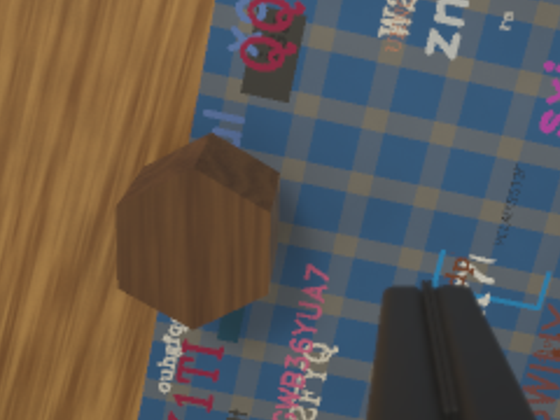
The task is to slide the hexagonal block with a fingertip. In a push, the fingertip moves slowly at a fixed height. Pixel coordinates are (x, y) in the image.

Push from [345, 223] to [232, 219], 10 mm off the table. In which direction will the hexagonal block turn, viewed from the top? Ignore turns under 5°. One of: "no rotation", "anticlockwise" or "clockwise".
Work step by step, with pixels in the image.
In the image, it goes mostly left.
The center of mass is at [202, 227]. Projected to the push's height, it's at [207, 216].
The push's line passes through the center of mass.
Pushing left, through the center of mass, slides it with almost no turn.
Answer: no rotation
